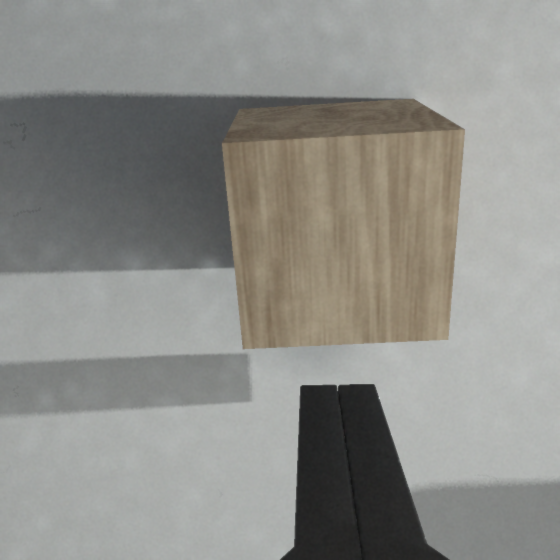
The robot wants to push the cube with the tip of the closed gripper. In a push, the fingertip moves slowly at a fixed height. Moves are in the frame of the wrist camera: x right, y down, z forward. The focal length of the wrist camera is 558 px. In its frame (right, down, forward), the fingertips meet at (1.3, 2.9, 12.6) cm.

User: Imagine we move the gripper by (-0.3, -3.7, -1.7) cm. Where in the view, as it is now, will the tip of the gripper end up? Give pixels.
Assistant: (332, 243)

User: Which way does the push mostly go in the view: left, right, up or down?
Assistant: up

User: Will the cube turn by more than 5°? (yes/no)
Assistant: no

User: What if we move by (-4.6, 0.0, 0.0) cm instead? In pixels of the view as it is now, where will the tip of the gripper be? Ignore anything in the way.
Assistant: (132, 410)

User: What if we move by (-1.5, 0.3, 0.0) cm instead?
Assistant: (268, 422)

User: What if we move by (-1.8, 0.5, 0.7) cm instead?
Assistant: (259, 424)

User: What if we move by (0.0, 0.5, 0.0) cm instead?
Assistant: (337, 431)
